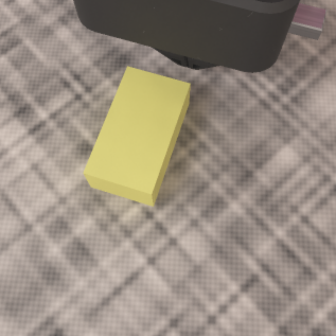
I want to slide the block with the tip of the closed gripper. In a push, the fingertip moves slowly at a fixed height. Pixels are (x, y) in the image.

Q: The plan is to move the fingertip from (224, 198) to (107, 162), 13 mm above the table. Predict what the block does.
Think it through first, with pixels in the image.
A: In the image, it goes mostly left.
The center of mass is at (140, 135). Projected to the push's height, it's at (139, 131).
The push's line passes below the center of mass.
Pushing left, below the center of mass, turns it clockwise.
Answer: It slides, and turns clockwise by about 50° (seen from above).
